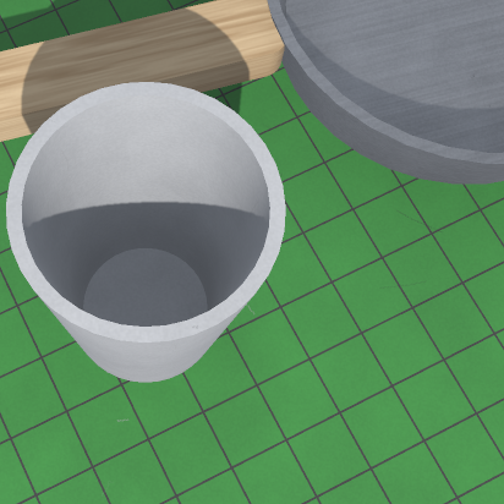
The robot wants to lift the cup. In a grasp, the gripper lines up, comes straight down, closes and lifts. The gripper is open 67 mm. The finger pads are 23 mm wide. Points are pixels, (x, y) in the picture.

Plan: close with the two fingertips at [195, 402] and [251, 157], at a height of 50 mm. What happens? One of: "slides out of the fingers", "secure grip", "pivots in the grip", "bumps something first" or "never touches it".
secure grip
